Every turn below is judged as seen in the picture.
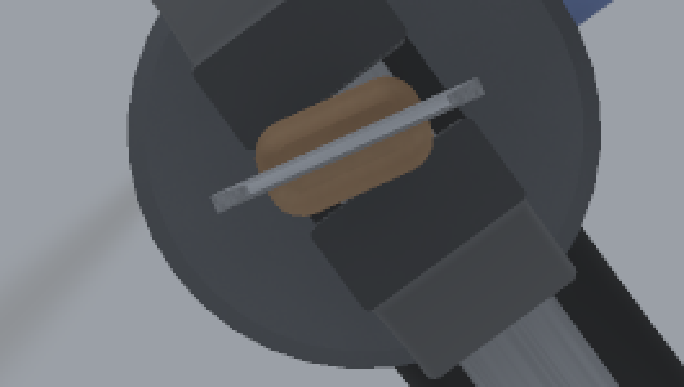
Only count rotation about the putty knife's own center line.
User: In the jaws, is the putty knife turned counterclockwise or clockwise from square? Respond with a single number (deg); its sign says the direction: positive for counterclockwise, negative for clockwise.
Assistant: -12
